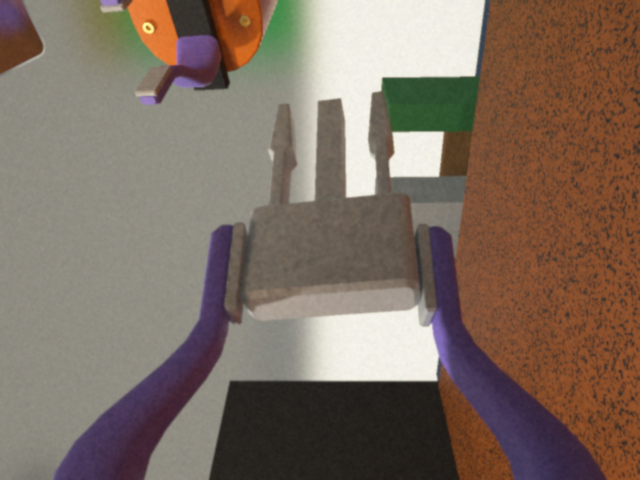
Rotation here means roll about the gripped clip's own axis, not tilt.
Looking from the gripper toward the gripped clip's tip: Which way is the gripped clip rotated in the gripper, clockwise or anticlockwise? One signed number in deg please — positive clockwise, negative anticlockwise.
-10
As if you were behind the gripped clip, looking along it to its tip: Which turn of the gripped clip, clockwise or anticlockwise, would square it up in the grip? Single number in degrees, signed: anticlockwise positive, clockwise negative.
-10
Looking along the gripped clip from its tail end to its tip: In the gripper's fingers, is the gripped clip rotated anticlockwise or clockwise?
Anticlockwise
